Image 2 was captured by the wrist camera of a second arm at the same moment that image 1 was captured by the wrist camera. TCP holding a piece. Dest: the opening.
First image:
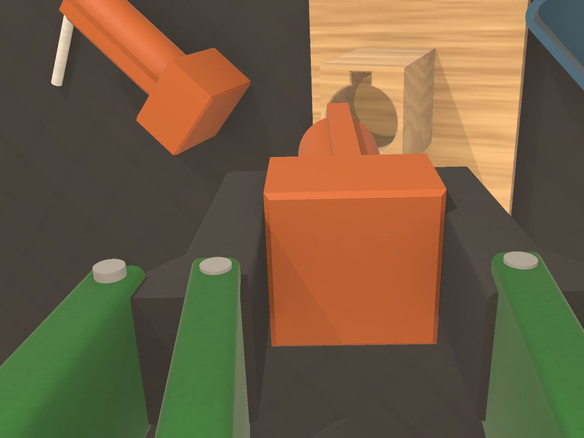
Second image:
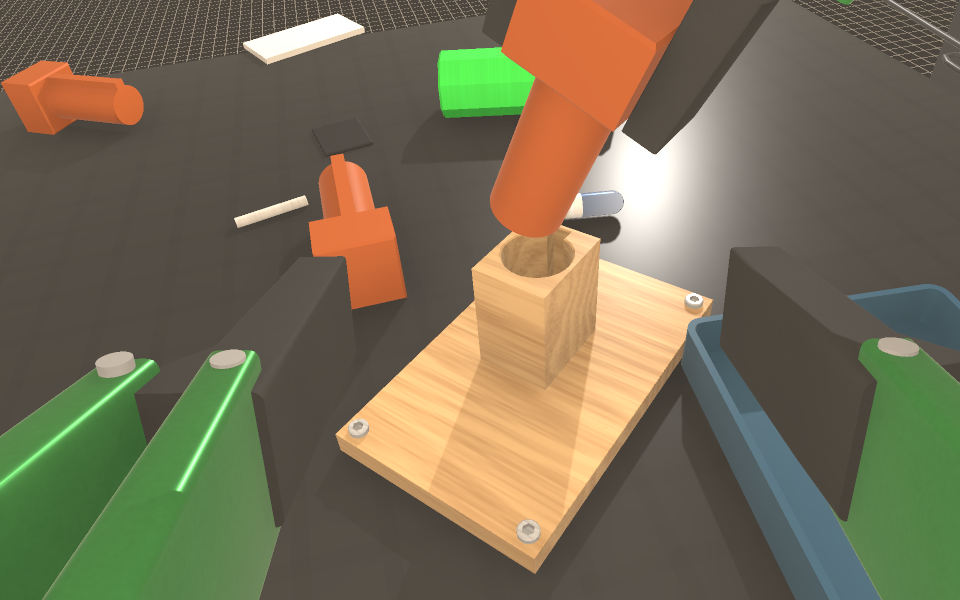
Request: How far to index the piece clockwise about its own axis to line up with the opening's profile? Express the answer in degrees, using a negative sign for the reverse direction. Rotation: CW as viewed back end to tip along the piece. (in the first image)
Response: -1

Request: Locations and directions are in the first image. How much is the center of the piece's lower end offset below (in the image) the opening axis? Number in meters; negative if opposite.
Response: 0.0047

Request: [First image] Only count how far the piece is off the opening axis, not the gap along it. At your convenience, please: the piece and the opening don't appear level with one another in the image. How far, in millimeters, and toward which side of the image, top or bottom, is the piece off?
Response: Toward the bottom, 4.7 mm

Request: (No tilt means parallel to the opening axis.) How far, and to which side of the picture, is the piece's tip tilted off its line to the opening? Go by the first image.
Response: 23° to the left

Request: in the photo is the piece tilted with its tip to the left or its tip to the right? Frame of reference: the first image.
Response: left
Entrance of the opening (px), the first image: [360, 121]
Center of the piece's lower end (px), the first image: [337, 154]
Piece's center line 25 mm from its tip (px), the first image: [341, 184]
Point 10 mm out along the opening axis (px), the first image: [350, 129]
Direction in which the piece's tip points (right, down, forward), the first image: [0.02, -0.38, 0.92]
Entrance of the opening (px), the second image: [536, 253]
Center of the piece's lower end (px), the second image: [526, 207]
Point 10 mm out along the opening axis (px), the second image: [536, 228]
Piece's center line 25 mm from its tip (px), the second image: [554, 146]
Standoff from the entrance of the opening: 0.0206 m
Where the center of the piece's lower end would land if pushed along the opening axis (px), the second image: [528, 261]
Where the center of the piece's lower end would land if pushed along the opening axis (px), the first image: [360, 136]

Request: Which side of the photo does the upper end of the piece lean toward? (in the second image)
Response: The right.

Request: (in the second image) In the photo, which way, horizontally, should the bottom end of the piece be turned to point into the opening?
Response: Right
